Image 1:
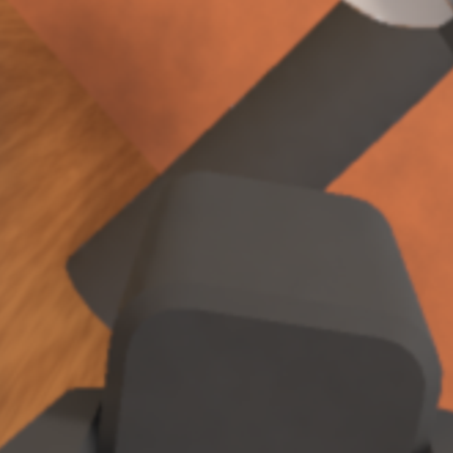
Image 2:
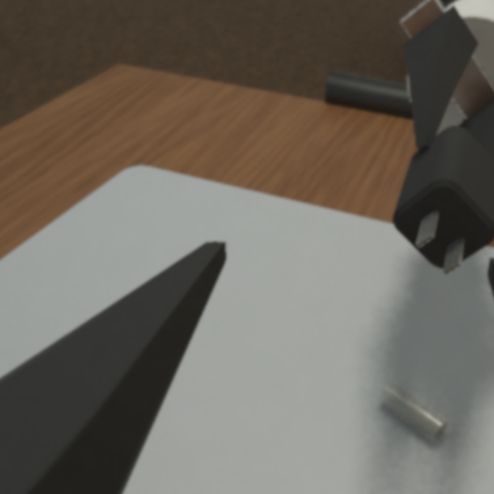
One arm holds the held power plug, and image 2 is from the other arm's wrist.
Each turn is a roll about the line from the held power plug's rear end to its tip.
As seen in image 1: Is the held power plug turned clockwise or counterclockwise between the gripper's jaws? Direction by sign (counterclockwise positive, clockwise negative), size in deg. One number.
-6

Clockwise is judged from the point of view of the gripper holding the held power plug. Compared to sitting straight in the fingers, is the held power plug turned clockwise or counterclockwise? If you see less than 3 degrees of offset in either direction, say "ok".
clockwise

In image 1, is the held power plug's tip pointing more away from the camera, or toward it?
away

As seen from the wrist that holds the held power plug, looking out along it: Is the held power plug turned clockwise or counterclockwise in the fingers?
clockwise
